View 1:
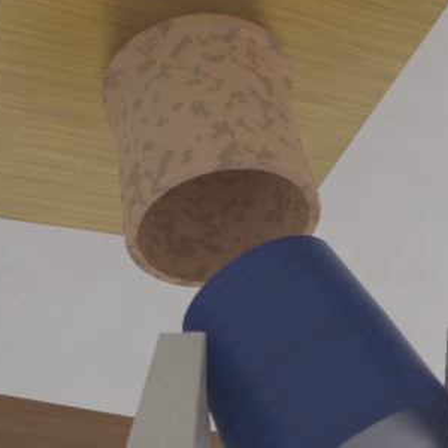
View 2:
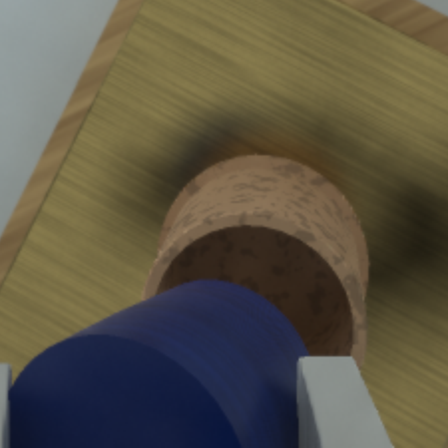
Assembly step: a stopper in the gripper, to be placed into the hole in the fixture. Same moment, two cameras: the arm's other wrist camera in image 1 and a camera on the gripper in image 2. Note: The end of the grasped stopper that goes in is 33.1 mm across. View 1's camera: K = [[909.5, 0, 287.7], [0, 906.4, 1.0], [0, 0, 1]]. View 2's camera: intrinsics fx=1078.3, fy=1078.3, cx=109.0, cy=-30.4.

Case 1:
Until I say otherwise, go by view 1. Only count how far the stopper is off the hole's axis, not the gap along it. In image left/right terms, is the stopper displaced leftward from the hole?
No
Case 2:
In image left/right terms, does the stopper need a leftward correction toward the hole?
Yes
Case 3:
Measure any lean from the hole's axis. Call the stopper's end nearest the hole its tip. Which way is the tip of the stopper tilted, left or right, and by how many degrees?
Left, 16 degrees
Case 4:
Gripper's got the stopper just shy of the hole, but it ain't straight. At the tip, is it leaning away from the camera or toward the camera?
Toward
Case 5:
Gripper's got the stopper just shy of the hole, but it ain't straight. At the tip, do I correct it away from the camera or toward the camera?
Away
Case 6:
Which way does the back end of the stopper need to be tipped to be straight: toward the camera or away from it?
The back end needs to be tipped toward the camera.
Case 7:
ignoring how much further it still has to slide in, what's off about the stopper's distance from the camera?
it's too close
